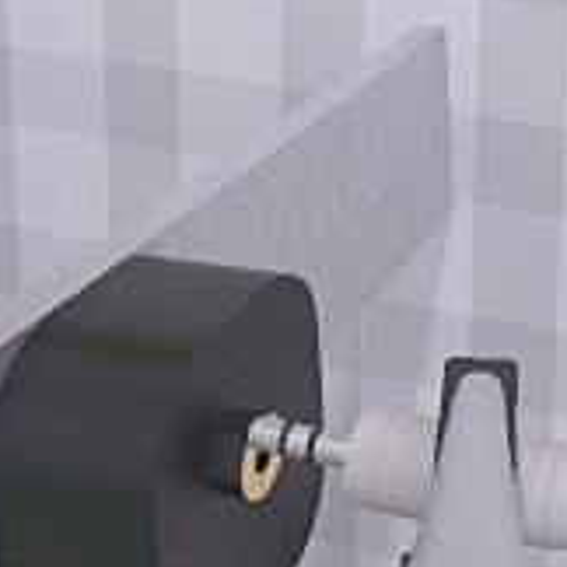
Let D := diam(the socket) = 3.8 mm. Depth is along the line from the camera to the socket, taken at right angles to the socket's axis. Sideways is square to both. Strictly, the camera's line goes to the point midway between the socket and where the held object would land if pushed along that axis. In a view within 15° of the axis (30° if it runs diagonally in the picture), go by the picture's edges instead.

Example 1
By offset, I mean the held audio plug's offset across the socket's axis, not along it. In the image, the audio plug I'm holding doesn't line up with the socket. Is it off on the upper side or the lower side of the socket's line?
upper
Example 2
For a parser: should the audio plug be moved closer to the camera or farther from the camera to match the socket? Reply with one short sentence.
It should be moved farther from the camera.
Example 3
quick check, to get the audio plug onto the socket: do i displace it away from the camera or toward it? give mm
away from the camera, 7.2 mm
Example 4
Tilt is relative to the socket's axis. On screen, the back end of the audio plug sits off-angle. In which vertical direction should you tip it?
Up
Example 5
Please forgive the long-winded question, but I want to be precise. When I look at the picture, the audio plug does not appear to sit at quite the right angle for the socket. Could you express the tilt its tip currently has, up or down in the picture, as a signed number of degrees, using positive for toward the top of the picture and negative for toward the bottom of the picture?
+1.7°
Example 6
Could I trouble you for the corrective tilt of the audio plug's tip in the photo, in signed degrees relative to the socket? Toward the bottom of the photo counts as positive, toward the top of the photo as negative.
+1.7°
